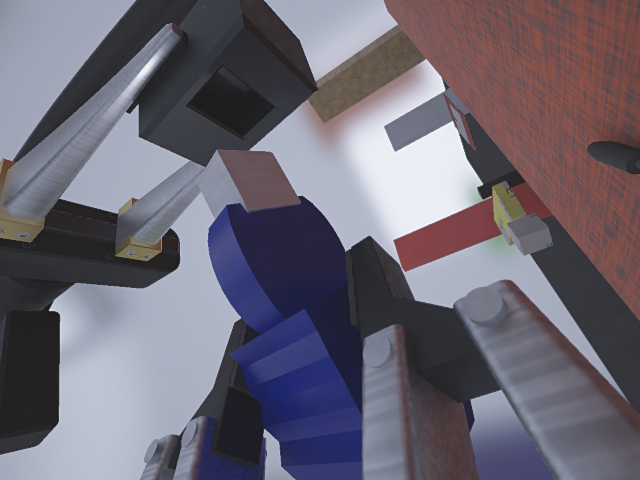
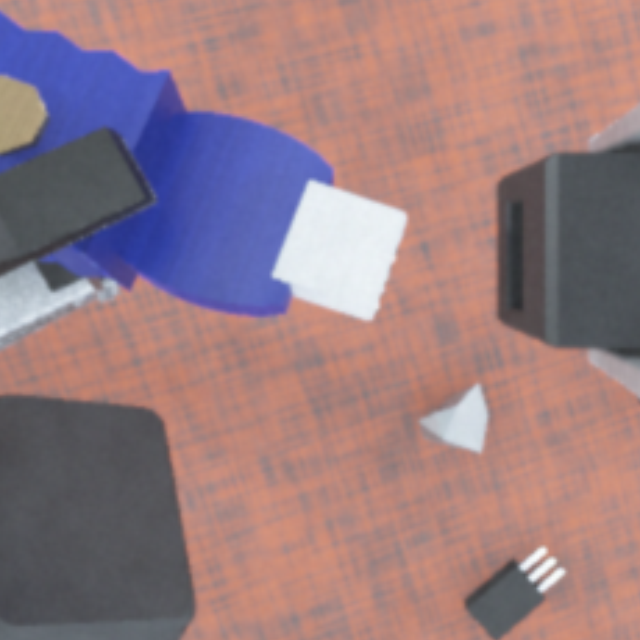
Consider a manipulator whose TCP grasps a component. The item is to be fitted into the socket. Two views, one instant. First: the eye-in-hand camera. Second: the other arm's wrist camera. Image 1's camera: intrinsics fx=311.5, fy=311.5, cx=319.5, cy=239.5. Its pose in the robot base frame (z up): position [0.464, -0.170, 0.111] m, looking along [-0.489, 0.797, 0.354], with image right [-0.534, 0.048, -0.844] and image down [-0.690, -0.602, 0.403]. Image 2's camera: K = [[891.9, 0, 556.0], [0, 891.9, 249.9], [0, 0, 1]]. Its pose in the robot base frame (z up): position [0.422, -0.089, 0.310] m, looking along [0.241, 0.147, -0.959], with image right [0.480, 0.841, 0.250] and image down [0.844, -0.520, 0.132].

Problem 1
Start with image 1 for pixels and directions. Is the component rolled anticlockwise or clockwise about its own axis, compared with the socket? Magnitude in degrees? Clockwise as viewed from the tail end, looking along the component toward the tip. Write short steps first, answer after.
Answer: Across its tip, its midline runs from [206, 165] to [259, 165]
Matched to the socket, that would run from [210, 160] to [255, 169]
So it's rolled about 13° anticlockwise
Answer: anticlockwise, 13 deg
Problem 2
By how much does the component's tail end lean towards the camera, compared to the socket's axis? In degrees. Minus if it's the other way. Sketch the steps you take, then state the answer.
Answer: If it were straight, the component would be seen about 48° from end-on
It's seen about 60° from end-on
Its tail end leans 60 - 48 = 12° further from the camera, so its tip points nearer to the camera
Answer: -12
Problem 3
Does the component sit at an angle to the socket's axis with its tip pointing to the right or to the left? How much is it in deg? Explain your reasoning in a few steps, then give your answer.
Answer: Tip at [234, 165]
50 mm back along its center line: [326, 334]
If it were straight, that would be at [269, 356]
The difference has a component of 63.2 px to the right
At about 4.59 px/mm, that's 63.2 / 4.59 = 13.8 mm
Its tail end leans asin(13.8 / 50) = 16° that way, so its tip points to the left
Answer: left, 16 deg
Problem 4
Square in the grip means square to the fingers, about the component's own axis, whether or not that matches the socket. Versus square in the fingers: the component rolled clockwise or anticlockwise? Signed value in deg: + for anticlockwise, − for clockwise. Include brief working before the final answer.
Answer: Across its tip, its midline runs from [206, 165] to [259, 165]
Square in the fingers, that would run from [210, 160] to [255, 169]
So it's rolled about 13° anticlockwise
Answer: 13
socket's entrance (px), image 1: [234, 107]
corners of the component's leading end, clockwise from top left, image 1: [216, 149], [269, 151], [249, 178], [197, 180]
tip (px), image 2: [389, 268]
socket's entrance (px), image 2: [514, 255]
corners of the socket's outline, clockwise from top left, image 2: [506, 203], [522, 199], [522, 313], [506, 307]
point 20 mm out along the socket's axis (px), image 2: [405, 256]
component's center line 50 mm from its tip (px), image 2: [105, 174]
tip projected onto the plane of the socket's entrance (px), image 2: [516, 268]
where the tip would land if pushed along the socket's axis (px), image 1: [224, 107]
